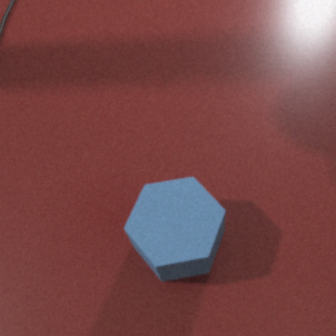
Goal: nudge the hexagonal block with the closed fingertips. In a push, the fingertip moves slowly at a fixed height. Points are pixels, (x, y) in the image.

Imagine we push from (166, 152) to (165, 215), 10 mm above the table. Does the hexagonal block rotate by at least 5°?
Yes
